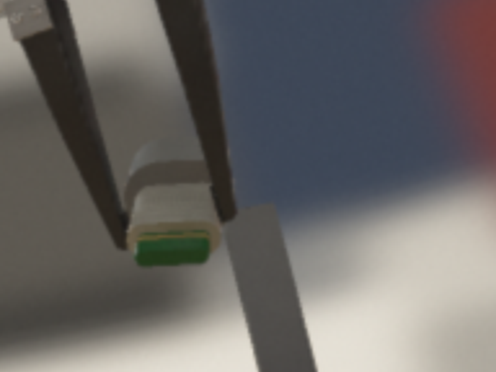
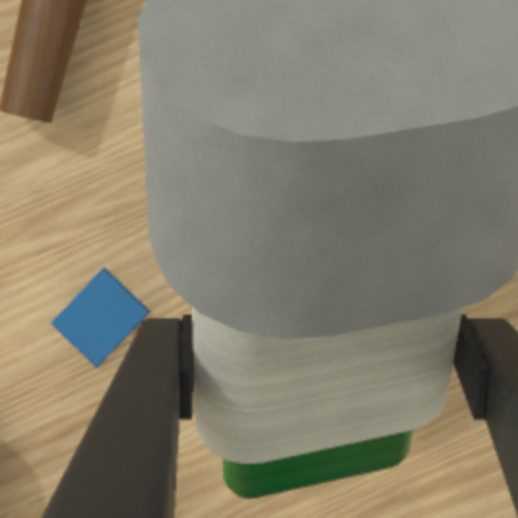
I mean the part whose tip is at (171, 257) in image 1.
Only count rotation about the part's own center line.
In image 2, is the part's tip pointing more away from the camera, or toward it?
away
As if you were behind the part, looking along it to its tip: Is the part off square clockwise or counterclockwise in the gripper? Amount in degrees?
14° counterclockwise
